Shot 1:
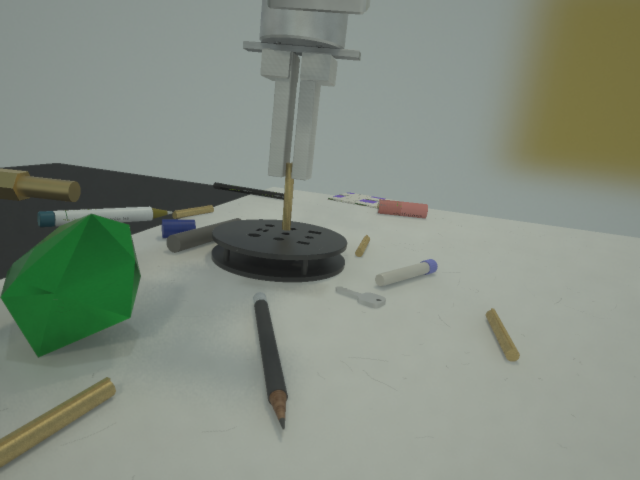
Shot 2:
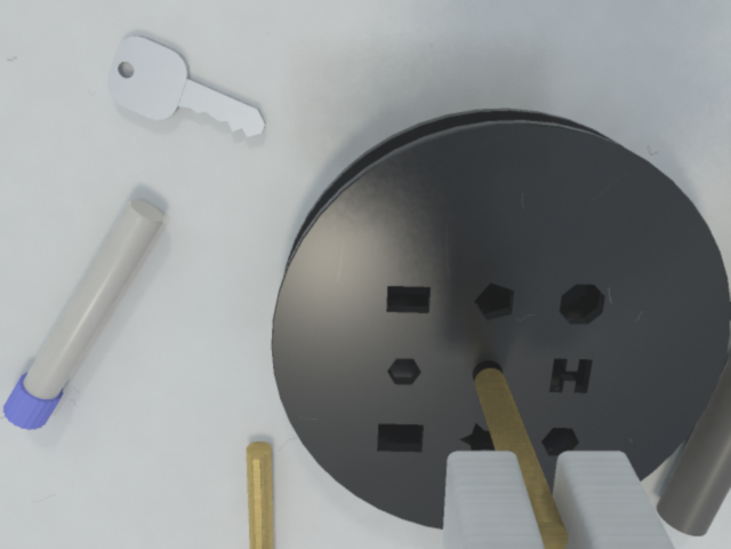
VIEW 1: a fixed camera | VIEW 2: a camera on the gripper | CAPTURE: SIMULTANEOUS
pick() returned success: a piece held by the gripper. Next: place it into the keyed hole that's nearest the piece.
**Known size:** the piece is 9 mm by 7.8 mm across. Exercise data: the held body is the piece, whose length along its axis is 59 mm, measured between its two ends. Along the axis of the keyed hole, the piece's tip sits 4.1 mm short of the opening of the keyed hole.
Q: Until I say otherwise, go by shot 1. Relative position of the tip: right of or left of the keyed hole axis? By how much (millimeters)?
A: Right, 0.1 mm
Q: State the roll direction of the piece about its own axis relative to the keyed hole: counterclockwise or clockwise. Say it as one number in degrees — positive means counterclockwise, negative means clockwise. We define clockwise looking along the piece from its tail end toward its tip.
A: 2
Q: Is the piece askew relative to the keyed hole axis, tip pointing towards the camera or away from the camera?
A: Away
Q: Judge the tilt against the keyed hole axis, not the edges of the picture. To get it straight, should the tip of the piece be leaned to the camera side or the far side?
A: Lean it 2° to the camera side.
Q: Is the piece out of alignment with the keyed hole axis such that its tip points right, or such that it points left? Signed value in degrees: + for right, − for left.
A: 1
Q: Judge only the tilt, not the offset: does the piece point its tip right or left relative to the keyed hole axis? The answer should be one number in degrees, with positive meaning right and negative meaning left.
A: 1
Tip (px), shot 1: (286, 229)
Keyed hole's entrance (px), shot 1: (285, 233)
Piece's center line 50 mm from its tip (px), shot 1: (290, 173)
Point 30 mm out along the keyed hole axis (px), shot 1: (288, 200)
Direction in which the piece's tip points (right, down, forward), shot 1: [-0.09, 0.95, 0.29]
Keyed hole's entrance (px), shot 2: (487, 373)
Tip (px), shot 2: (489, 381)
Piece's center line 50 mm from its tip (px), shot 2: (534, 507)
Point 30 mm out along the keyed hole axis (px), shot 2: (509, 441)
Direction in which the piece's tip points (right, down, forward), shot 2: [-0.01, -0.34, 0.94]
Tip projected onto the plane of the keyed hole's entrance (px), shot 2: (487, 373)
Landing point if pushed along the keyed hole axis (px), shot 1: (285, 233)
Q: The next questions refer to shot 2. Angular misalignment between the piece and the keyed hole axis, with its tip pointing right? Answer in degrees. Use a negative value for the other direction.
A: -1
